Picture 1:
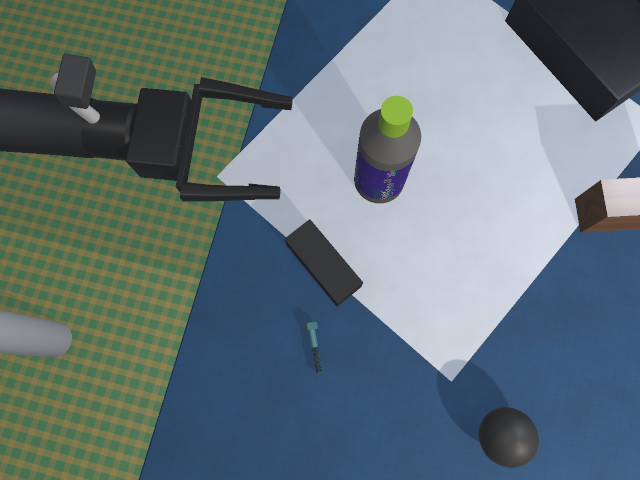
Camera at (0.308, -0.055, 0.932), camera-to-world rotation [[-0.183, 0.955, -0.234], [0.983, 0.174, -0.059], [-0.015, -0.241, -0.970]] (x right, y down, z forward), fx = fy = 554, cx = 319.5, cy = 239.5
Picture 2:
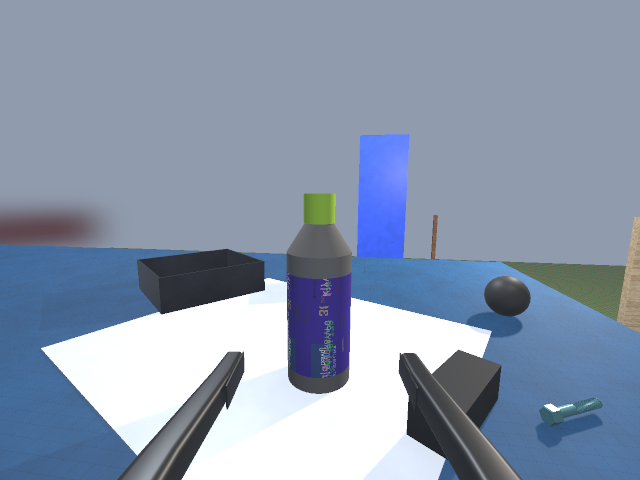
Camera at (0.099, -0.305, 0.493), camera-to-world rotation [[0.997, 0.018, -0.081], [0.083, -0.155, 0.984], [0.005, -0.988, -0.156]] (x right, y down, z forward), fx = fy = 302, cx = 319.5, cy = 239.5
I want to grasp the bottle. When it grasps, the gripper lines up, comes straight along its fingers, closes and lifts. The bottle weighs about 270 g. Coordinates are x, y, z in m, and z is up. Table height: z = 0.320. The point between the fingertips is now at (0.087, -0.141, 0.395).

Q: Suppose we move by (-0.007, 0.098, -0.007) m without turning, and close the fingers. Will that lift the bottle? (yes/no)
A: yes

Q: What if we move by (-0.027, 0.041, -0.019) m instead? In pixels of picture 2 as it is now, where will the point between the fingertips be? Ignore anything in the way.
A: (289, 353)
